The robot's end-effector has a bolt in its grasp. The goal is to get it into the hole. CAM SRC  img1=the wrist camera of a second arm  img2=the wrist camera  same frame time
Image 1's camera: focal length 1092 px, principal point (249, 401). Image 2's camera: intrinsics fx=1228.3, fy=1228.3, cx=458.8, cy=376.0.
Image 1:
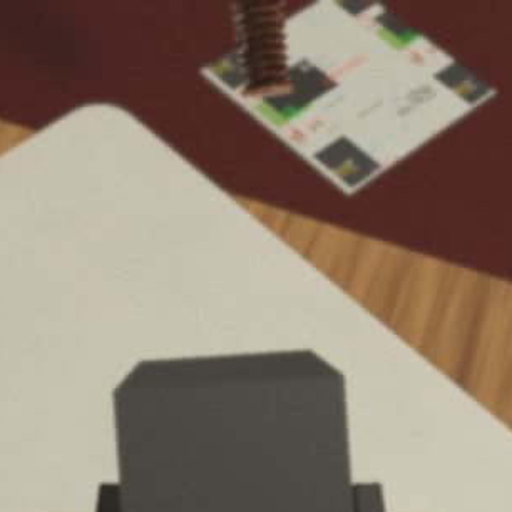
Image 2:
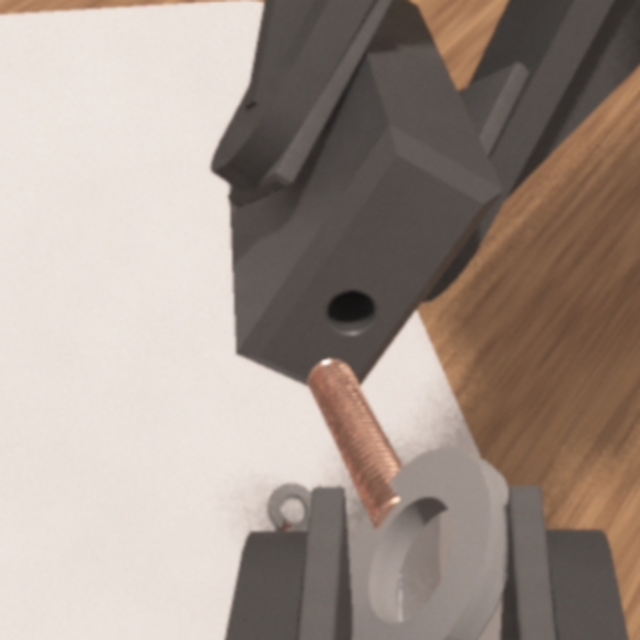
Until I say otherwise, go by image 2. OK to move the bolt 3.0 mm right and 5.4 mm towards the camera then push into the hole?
Not yet. That move goes the wrong way. Tilt the bolt's tail end 9° left and 5° away from the camera, pivoting on its leading end. Shift the bolt 3.0 mm right and 5.4 mm away from the camera. Then guide it straight in.
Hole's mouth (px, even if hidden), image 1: (205, 359)
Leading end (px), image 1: (267, 94)
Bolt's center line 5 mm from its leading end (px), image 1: (259, 22)
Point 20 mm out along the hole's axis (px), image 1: (186, 89)
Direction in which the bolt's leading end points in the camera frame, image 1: [0.12, 0.97, 0.20]
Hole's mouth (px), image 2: (351, 312)
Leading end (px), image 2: (330, 378)
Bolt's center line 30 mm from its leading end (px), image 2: (436, 590)
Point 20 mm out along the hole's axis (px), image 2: (374, 430)
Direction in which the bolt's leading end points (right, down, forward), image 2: [-0.32, -0.46, 0.83]
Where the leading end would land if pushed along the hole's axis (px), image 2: (313, 271)
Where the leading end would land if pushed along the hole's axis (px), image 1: (285, 353)

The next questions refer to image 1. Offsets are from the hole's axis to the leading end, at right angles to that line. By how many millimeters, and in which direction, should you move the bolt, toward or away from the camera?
1.7 mm away from the camera

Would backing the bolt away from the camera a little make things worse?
No

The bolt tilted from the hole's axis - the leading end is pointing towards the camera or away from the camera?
Away

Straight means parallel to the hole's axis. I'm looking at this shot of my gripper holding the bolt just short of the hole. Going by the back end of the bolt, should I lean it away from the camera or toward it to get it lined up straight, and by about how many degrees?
Away from the camera, 10°
